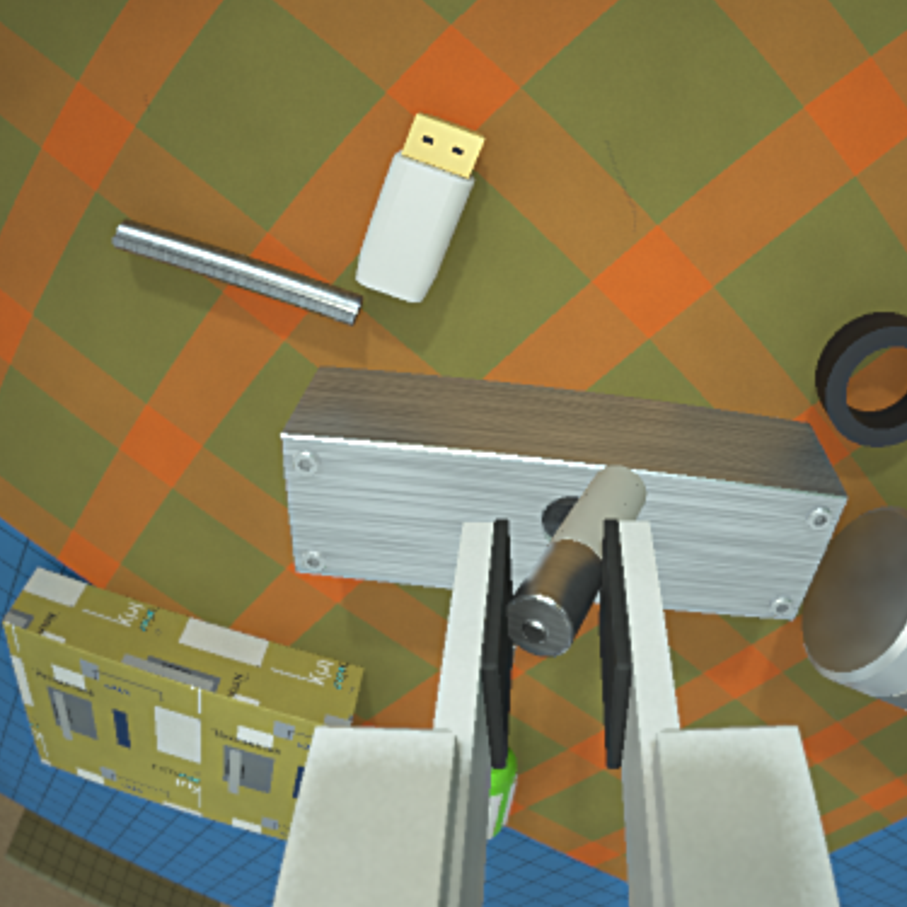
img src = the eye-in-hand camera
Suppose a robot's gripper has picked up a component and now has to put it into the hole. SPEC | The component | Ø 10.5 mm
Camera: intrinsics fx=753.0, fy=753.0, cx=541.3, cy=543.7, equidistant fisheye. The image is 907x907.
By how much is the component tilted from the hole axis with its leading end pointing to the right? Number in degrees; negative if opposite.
18.3
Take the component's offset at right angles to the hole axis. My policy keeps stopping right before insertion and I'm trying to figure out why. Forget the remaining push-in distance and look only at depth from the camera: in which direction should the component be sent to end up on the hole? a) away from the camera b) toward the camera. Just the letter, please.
a
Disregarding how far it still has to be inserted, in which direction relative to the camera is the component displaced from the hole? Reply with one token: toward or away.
toward
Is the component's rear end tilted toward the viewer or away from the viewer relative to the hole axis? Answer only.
Toward
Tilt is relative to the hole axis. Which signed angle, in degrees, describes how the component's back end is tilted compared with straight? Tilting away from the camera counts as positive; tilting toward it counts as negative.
-10.0°
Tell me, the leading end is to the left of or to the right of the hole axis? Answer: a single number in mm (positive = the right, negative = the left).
9.8
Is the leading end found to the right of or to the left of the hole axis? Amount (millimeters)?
Right, 9.8 mm
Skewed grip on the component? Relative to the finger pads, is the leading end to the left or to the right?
Right
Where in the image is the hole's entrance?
(571, 522)
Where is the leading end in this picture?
(619, 490)
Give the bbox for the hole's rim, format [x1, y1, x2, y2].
[542, 498, 601, 545]
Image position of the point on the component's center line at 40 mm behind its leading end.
(546, 612)
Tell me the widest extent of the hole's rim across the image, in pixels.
59 px
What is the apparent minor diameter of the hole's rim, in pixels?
47 px
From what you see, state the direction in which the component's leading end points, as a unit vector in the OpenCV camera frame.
[0.34, -0.49, 0.80]
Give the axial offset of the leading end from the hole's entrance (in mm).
10.8 mm
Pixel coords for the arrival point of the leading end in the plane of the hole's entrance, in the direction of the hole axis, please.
(615, 458)
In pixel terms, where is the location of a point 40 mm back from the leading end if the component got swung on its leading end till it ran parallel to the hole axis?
(637, 651)
